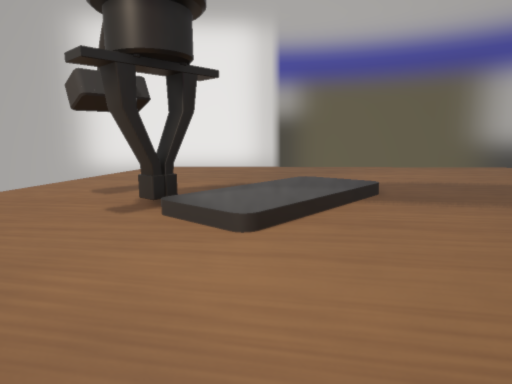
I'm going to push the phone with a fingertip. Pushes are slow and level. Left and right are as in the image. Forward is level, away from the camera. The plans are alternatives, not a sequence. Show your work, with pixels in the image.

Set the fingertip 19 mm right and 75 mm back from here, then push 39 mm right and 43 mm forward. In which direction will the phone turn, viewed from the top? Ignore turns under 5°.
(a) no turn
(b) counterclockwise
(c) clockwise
Center of mass: (284, 195)
Path: (154, 221) to (239, 204)
The line of the push goes through the center of mass.
That leaves almost no lever to turn it.
Answer: a

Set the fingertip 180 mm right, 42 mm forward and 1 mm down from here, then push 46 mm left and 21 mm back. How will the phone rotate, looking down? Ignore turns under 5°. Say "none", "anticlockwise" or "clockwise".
Center of mass: (284, 195)
Path: (394, 186) to (343, 191)
Looking along the push, its line passes 1 mm left of the center of mass.
That leaves almost no lever to turn it.
Answer: none

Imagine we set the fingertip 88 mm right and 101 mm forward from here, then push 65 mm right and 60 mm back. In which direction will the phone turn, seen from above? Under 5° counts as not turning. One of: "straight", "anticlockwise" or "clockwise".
Center of mass: (284, 195)
Path: (276, 179) to (360, 186)
Looking along the push, its line passes 74 mm left of the center of mass.
Pushing on the left turns it clockwise.
Answer: clockwise

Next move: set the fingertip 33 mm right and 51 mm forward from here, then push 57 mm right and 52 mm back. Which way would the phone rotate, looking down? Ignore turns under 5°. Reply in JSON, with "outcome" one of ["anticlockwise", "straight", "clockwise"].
Center of mass: (284, 195)
Path: (215, 186) to (288, 195)
The line of the push goes through the center of mass.
That leaves almost no lever to turn it.
Answer: {"outcome": "straight"}

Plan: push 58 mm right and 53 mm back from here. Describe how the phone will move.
Center of mass: (284, 195)
Path: (158, 197) to (239, 211)
Looking along the push, its line passes 59 mm right of the center of mass.
Pushing on the right turns it counterclockwise.
Answer: It slides, and turns counterclockwise by about 30° (seen from above).
